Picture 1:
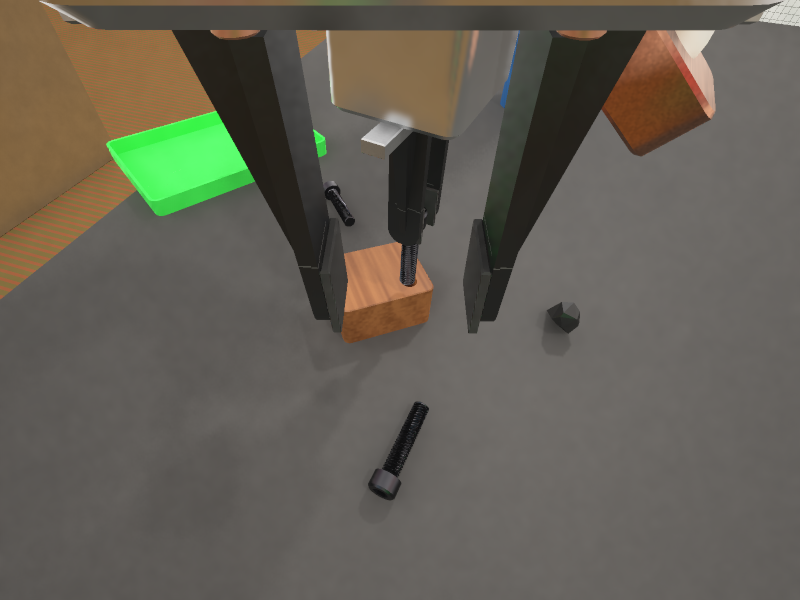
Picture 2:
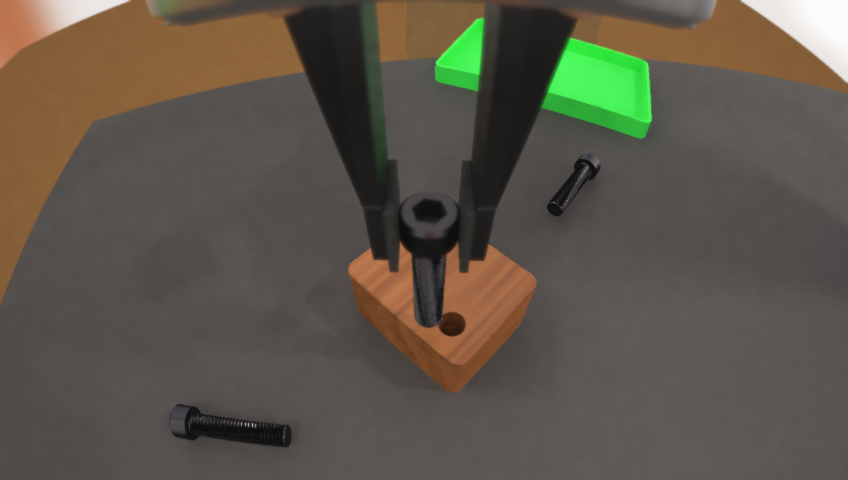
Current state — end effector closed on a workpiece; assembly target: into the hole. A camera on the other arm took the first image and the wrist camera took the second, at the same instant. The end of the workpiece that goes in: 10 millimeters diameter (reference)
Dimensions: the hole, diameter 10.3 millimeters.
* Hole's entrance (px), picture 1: [409, 281]
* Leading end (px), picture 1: [407, 280]
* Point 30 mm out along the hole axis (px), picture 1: [412, 247]
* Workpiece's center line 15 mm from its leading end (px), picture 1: [408, 262]
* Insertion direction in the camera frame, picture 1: [-0.04, 0.65, 0.76]
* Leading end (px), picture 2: [428, 315]
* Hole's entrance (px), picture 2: [451, 323]
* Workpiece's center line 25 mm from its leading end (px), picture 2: [428, 276]
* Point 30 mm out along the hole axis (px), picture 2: [457, 280]
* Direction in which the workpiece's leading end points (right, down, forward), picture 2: [0.00, 0.62, 0.78]
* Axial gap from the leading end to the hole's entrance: 10.1 mm
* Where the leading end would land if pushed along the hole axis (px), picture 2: [428, 328]
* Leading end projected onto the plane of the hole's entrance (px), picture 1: [406, 290]
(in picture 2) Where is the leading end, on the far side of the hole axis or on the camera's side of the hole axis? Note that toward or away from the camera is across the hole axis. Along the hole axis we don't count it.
Camera's side
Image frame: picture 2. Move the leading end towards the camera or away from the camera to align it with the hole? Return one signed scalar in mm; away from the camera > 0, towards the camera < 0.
2.6
